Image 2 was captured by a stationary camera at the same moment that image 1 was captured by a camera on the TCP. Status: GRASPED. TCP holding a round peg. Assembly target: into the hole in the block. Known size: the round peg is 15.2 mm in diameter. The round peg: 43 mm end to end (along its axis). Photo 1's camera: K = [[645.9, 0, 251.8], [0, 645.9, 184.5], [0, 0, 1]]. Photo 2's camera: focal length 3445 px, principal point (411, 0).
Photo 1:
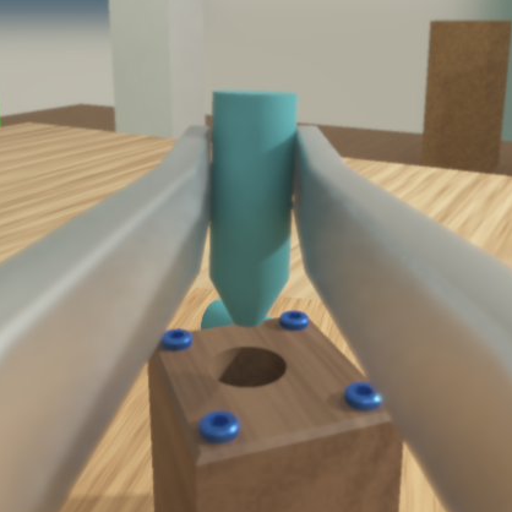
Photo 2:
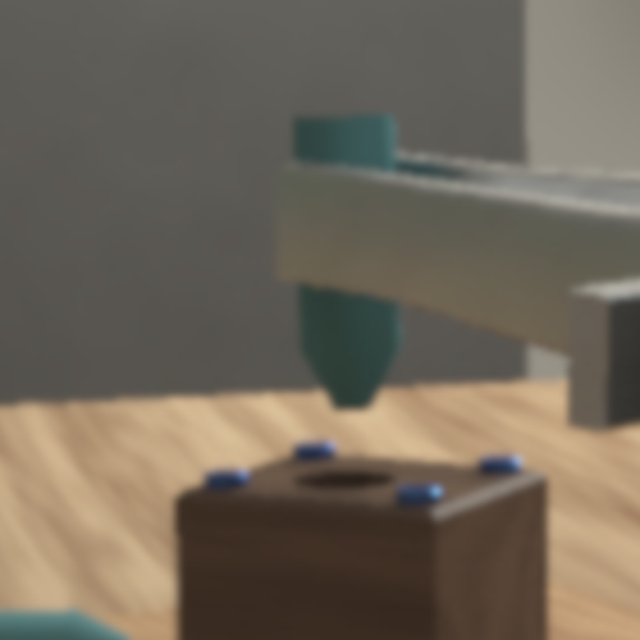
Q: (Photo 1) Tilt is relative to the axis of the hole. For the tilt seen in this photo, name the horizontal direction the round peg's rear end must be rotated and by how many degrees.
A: Left, 2°

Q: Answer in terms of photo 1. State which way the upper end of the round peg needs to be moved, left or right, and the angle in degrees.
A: Left, 2 degrees

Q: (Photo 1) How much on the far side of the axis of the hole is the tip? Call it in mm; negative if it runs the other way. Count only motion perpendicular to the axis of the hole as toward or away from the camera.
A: -2.2

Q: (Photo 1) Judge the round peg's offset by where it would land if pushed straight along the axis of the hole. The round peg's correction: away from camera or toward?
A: Away from the camera.

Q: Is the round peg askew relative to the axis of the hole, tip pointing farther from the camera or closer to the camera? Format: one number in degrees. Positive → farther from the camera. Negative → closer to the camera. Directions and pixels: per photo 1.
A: -4

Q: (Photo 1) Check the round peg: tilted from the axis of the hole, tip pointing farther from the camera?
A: no
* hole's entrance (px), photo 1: (247, 366)
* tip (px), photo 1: (247, 321)
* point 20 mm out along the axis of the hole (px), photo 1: (247, 272)
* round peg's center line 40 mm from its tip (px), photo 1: (254, 111)
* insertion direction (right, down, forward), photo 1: [0.00, 0.97, 0.25]
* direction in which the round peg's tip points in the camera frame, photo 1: [-0.03, 0.98, 0.18]
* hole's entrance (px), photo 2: (343, 480)
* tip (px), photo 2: (352, 409)
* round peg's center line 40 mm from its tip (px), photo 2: (343, 139)
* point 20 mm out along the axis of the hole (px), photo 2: (341, 346)
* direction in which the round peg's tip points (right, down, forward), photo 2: [0.03, 1.00, -0.04]
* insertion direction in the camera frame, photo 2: [0.01, 1.00, 0.04]
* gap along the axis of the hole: 10.8 mm
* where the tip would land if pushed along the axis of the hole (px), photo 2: (353, 481)
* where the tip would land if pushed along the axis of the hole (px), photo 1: (247, 371)
